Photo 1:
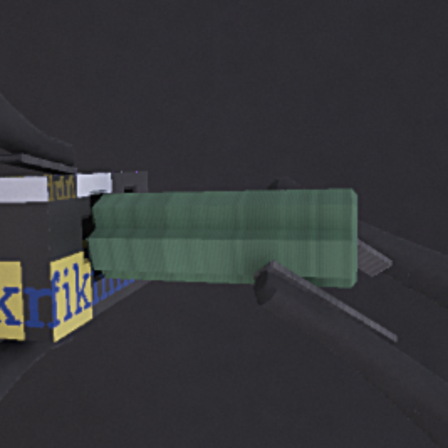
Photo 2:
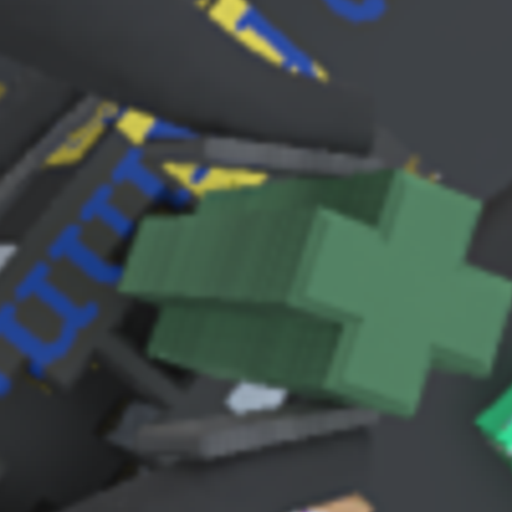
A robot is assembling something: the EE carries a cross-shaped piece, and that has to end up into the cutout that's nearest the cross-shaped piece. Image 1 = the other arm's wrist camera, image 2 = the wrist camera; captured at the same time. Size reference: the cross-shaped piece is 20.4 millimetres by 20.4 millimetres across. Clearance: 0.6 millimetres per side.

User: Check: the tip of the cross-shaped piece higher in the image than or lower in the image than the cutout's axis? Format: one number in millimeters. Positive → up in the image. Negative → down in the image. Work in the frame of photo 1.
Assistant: -0.3
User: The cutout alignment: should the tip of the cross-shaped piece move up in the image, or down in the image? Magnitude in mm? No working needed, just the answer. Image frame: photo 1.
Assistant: up, 0.3 mm
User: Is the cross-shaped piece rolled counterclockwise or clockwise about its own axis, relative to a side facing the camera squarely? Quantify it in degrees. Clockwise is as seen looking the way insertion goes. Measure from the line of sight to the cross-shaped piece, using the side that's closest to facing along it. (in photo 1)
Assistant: counterclockwise, 26 degrees
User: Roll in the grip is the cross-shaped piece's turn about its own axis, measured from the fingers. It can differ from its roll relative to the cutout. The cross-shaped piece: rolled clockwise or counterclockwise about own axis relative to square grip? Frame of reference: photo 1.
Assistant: clockwise
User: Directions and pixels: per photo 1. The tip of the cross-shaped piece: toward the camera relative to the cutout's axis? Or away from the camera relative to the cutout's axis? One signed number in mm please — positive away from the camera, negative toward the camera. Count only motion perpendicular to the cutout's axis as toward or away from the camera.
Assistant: 0.0
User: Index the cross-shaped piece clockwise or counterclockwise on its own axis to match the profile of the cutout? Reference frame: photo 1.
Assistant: clockwise
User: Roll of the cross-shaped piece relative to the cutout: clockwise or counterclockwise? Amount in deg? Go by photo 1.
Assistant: counterclockwise, 19 degrees
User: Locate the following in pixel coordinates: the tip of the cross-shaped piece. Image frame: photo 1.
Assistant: (101, 236)
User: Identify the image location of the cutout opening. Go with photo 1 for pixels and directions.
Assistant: (100, 234)
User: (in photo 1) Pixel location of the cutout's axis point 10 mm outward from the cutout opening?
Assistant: (136, 235)
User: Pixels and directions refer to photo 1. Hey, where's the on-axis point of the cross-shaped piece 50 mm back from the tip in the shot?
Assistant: (301, 237)
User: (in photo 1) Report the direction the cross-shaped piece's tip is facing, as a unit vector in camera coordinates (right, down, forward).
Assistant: [-0.92, -0.01, 0.38]
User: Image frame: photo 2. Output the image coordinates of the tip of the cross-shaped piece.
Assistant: (206, 283)
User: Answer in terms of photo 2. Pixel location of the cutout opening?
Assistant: (207, 284)
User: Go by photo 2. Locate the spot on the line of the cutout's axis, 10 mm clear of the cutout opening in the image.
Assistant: (232, 286)
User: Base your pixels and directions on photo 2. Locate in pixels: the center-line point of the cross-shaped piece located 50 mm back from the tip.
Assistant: (360, 291)
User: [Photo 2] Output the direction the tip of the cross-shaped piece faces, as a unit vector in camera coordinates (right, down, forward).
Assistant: [-0.38, 0.03, 0.92]
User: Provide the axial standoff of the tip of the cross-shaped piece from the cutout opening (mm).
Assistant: 0.2 mm
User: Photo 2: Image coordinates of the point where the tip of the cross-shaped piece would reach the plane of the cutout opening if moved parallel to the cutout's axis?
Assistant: (205, 283)
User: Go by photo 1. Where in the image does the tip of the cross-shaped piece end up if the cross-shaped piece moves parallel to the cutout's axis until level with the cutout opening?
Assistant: (100, 236)
